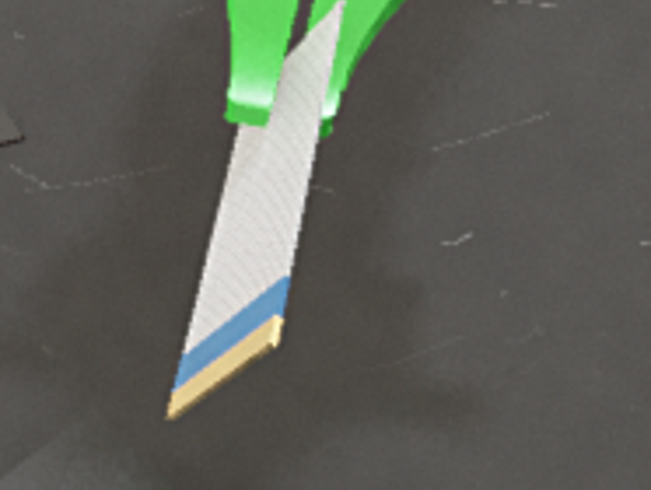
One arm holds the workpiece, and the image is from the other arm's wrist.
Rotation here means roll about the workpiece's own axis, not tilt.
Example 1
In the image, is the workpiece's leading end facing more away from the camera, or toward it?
Toward

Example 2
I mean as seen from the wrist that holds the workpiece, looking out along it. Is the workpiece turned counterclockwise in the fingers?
Yes

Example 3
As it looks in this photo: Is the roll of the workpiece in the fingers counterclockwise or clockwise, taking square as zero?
Clockwise

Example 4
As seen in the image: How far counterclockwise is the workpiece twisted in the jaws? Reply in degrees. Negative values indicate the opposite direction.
-28

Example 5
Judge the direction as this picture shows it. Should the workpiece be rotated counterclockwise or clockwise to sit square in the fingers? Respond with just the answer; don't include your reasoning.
Counterclockwise
